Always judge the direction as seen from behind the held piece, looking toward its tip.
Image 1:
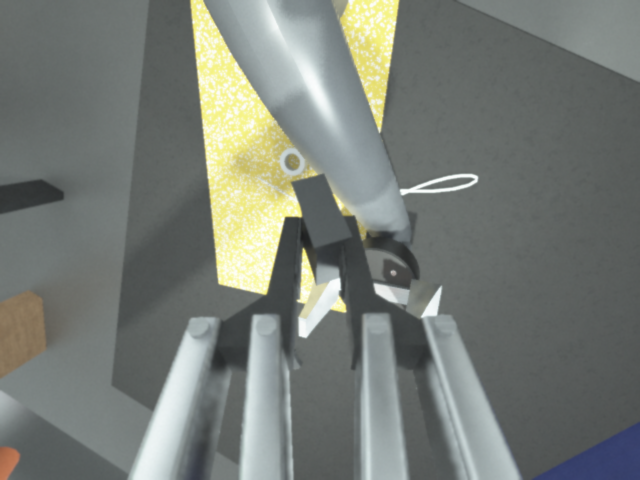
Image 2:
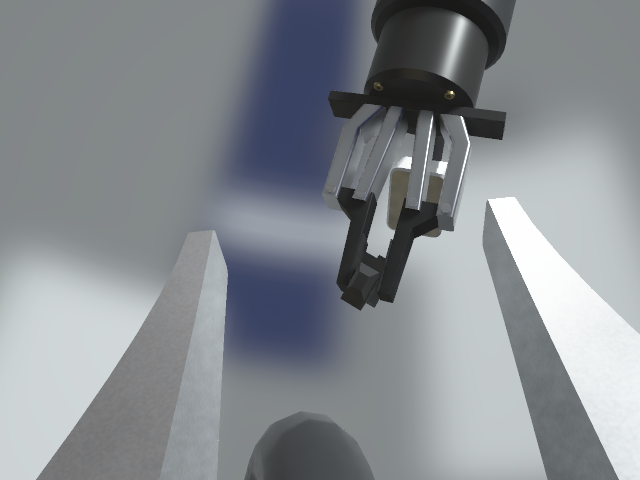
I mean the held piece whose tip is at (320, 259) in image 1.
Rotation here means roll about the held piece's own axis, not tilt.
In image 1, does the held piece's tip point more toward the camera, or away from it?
away
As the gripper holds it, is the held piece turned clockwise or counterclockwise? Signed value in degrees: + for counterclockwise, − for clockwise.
+18
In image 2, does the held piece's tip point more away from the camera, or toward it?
toward
